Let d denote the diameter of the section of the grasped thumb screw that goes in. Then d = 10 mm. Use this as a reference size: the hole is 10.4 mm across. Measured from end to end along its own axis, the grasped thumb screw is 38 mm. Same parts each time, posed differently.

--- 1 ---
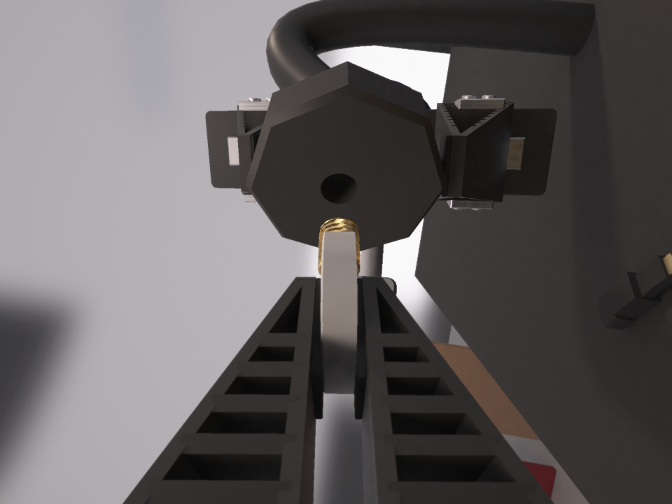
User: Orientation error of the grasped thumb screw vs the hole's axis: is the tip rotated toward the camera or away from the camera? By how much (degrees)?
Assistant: 0 degrees

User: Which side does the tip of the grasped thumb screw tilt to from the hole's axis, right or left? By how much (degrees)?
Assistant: 0 degrees

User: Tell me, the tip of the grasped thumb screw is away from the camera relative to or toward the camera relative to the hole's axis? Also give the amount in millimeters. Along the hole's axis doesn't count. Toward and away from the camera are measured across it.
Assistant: 0 mm

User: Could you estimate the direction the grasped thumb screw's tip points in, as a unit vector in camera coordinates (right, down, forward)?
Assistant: [0.01, -0.71, 0.70]

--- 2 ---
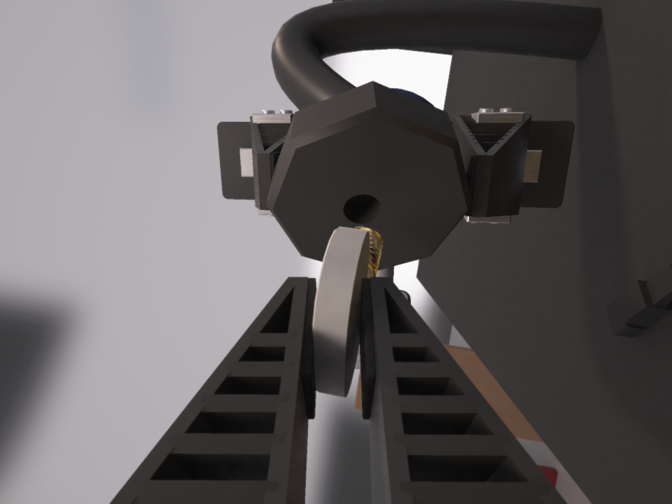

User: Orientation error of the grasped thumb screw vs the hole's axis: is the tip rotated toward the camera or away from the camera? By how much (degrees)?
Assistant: away, 8 degrees

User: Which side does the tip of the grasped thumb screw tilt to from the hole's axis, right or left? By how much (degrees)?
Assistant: right, 12 degrees

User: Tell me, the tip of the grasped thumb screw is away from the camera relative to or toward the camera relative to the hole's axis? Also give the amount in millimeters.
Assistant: 0 mm

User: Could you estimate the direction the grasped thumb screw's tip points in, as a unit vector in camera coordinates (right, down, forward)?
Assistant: [0.22, -0.61, 0.76]

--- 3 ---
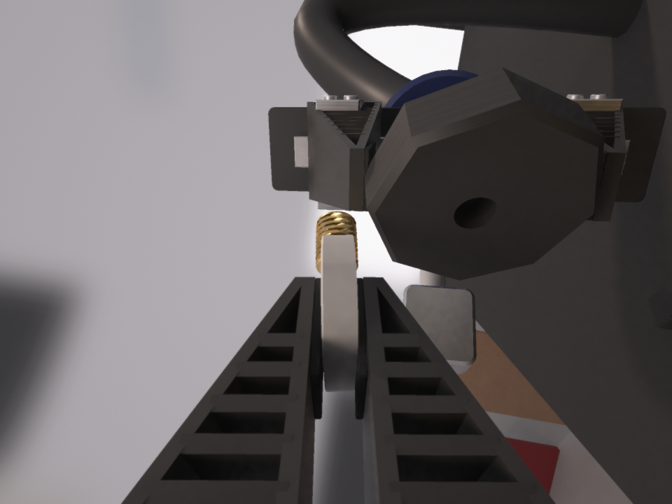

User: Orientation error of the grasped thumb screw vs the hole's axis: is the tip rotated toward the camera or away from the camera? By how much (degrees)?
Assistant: toward, 4 degrees

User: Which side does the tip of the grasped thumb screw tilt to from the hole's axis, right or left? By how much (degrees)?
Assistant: left, 1 degree

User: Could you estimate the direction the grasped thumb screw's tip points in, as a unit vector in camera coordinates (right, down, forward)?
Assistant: [-0.02, -0.79, 0.61]

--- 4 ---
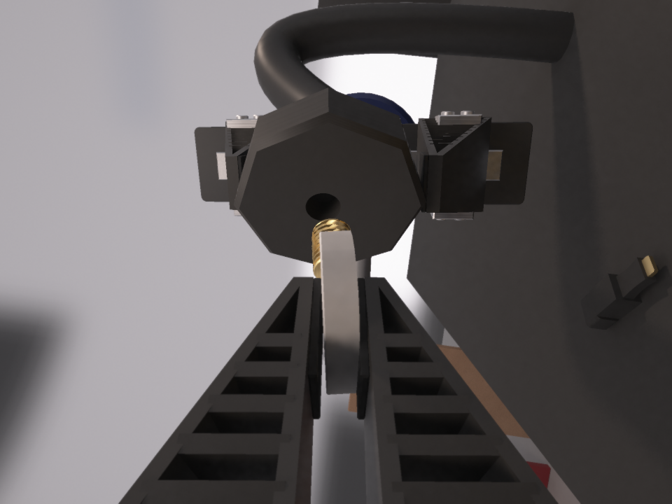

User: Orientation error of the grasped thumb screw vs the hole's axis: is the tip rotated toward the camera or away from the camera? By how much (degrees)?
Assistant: away, 1 degree

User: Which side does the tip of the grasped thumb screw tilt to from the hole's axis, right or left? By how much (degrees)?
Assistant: left, 2 degrees

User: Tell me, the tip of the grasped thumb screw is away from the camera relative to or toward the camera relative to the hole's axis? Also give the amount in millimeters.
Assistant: toward, 7 mm

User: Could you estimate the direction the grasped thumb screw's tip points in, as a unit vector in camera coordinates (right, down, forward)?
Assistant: [-0.06, -0.70, 0.71]

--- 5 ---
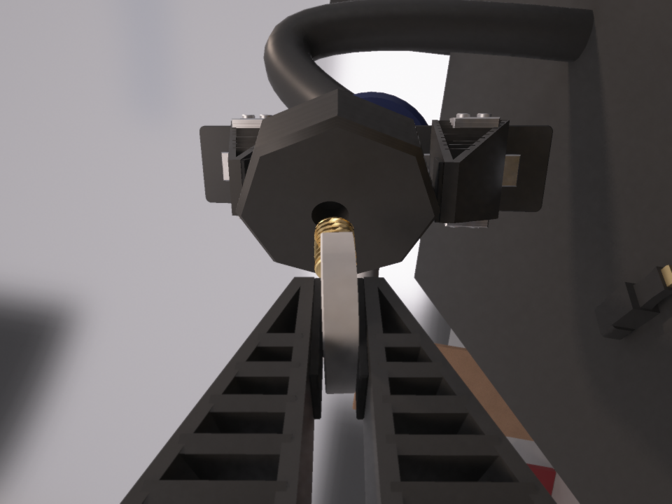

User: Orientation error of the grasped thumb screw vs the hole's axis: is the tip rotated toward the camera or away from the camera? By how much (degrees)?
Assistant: toward, 1 degree

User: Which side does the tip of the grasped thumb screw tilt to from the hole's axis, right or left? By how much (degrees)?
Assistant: left, 2 degrees

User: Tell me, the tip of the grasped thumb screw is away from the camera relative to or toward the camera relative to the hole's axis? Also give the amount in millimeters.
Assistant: toward, 5 mm

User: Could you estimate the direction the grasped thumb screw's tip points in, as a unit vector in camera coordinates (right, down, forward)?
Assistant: [-0.03, -0.72, 0.69]
